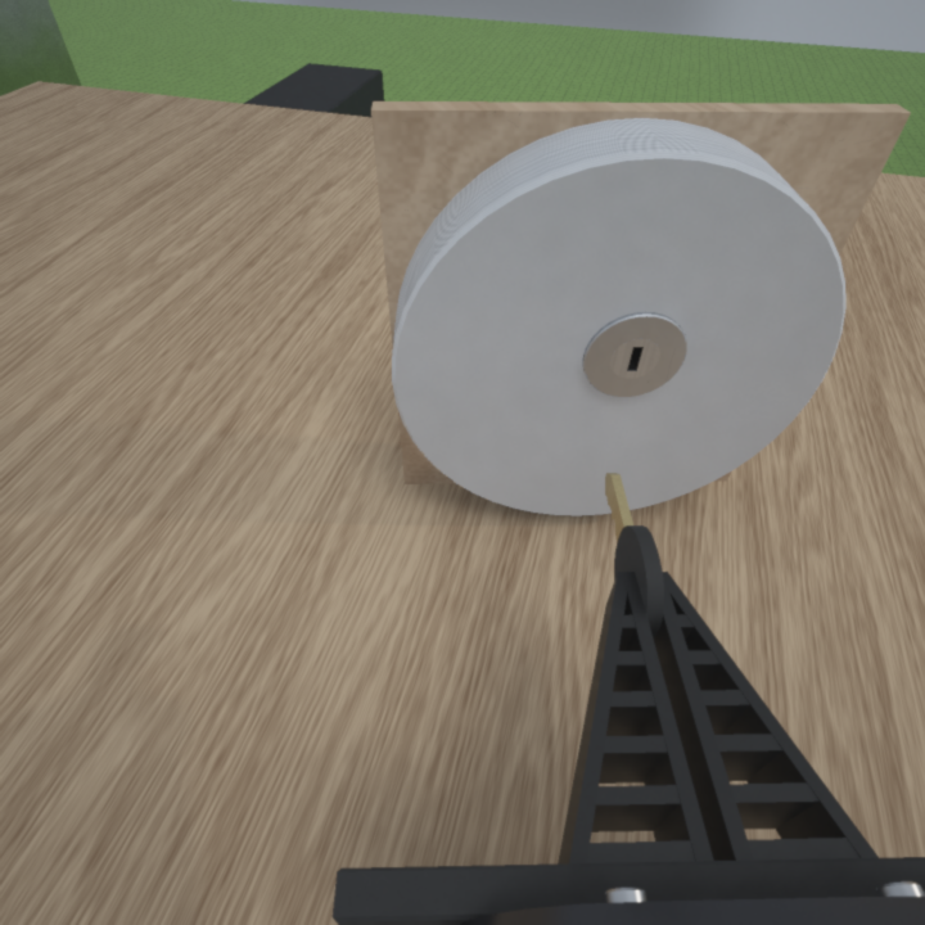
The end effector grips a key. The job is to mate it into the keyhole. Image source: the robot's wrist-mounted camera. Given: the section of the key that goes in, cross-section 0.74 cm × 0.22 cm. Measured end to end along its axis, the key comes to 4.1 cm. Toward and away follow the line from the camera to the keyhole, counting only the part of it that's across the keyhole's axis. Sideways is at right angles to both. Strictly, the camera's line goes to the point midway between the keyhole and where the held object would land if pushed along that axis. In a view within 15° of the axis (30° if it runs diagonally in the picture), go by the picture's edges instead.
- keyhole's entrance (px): [635, 359]
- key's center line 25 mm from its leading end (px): [632, 564]
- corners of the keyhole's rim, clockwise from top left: [633, 346], [643, 346], [636, 370], [626, 370]
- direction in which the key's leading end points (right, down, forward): [-0.02, -0.73, 0.69]
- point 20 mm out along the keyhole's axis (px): [652, 407]
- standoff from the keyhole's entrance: 37 mm
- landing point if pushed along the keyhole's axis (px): [585, 376]
